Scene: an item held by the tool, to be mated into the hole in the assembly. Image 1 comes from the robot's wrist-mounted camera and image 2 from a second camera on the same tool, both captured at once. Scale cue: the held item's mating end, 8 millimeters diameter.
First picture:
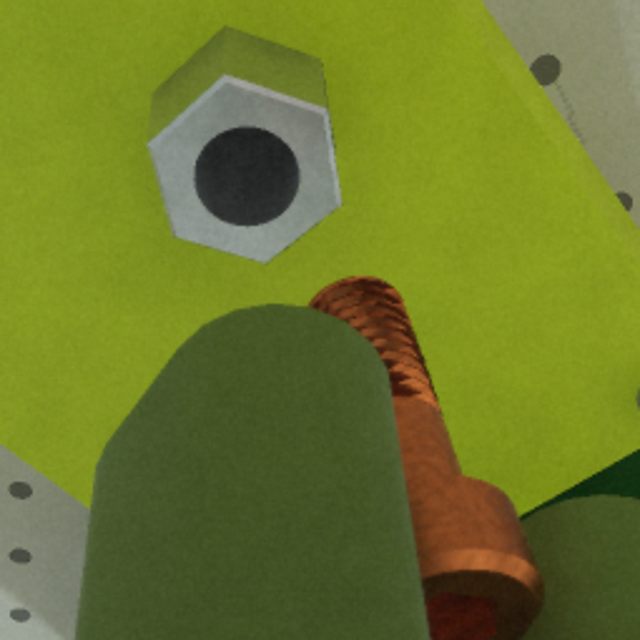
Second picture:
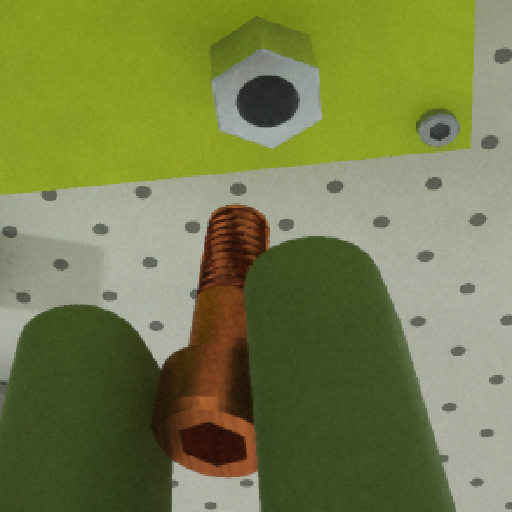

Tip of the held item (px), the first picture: [352, 316]
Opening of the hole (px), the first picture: [246, 178]
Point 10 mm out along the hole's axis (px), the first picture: [248, 240]
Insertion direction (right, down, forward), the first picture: [-0.02, -0.73, 0.68]
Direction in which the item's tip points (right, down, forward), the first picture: [-0.14, -0.78, 0.61]
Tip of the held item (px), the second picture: [239, 225]
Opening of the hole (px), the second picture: [267, 101]
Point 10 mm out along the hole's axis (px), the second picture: [274, 143]
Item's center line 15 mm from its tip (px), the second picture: [227, 324]
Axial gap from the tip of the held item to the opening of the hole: 19 mm
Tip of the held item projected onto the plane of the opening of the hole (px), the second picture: [232, 134]
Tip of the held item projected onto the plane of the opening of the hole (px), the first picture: [335, 187]
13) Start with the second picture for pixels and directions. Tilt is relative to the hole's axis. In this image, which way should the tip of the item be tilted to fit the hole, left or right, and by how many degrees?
Left, 8 degrees
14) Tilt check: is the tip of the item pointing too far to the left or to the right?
right
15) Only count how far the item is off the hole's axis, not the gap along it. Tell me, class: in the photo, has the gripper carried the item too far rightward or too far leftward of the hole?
It has carried it too far leftward.
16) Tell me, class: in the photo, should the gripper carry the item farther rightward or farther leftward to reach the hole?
It should carry it farther rightward.
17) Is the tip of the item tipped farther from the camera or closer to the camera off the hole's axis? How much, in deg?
2° closer
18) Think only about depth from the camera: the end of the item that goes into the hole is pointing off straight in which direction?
Toward the camera
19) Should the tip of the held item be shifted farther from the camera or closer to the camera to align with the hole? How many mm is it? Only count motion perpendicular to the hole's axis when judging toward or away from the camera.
5 mm closer
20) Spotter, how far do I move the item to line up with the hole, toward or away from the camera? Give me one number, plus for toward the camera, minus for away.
+5 mm
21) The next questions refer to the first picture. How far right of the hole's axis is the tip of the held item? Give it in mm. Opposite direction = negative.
8
